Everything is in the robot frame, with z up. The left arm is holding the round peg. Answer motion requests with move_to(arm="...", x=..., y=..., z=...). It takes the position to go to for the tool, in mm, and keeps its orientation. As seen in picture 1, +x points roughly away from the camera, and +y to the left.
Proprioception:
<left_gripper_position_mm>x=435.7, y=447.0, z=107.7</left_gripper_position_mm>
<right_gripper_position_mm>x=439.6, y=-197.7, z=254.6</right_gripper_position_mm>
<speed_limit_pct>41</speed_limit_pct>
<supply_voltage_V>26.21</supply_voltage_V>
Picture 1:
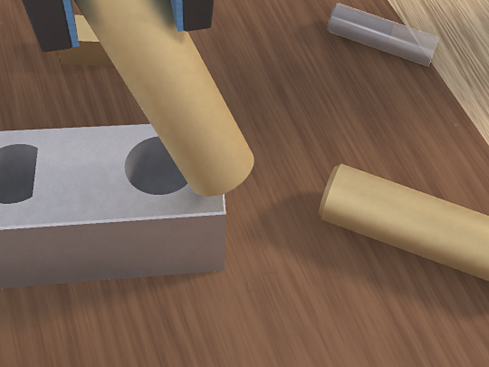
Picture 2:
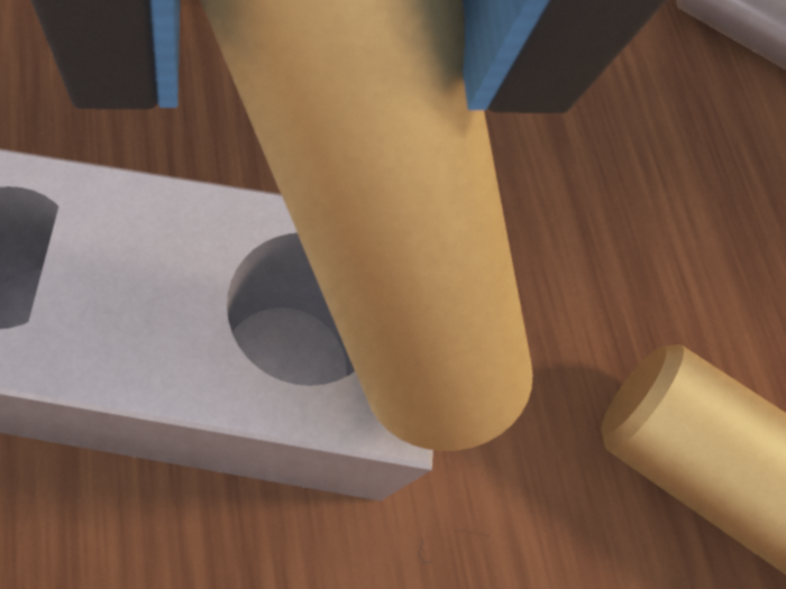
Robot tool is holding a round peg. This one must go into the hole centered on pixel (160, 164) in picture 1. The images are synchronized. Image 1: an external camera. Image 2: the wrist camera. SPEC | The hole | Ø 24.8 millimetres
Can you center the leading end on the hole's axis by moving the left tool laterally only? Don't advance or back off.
move_to(arm="left", x=445.5, y=468.3, z=107.7)

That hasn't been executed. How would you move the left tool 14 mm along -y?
move_to(arm="left", x=435.7, y=433.0, z=107.7)

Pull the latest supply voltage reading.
26.21 V
